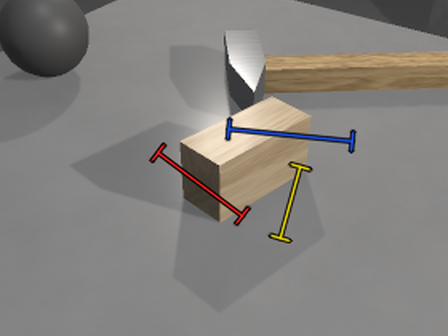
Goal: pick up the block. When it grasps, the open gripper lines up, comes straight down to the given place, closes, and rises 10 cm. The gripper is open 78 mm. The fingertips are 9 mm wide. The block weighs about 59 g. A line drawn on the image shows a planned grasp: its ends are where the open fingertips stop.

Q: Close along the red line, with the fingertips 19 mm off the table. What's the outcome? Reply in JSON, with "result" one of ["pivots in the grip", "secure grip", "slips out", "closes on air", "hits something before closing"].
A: {"result": "secure grip"}
